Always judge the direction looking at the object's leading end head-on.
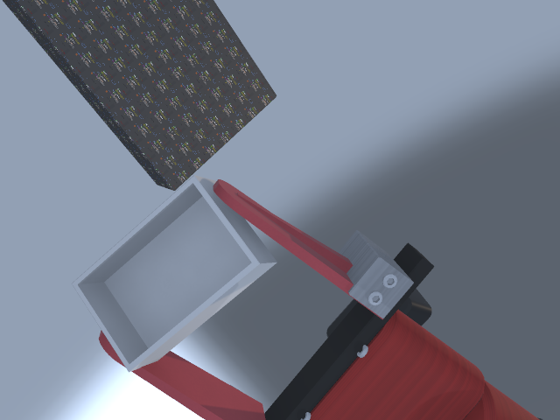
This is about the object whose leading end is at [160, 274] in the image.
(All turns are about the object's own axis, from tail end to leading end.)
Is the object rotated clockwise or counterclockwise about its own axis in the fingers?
clockwise
